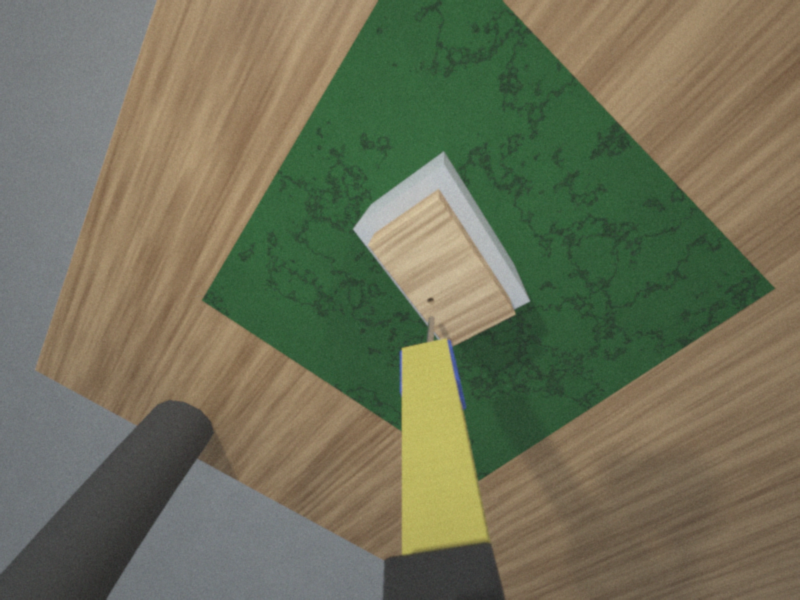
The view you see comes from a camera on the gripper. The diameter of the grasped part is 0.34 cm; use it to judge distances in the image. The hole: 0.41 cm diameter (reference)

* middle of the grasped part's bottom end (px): [431, 318]
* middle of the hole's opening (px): [430, 300]
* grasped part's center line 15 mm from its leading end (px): [430, 334]
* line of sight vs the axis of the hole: 28 deg
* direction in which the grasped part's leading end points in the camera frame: [0.11, -0.49, 0.86]
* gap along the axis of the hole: 10 mm
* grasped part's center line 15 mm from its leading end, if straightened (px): [430, 333]
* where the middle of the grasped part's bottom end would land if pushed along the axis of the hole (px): [432, 309]
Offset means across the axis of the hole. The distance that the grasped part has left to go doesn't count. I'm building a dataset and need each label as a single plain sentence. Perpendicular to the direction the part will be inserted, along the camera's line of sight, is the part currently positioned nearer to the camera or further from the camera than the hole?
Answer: It is positioned further from the camera.
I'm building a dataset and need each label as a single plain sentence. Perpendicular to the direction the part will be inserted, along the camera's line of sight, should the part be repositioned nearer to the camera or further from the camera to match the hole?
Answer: It should be repositioned nearer to the camera.
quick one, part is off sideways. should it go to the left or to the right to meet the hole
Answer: to the left
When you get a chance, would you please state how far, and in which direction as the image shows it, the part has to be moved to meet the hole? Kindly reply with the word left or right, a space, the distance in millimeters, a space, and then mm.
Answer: left 1 mm
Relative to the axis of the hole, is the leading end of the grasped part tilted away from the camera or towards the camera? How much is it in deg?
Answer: 2 deg towards
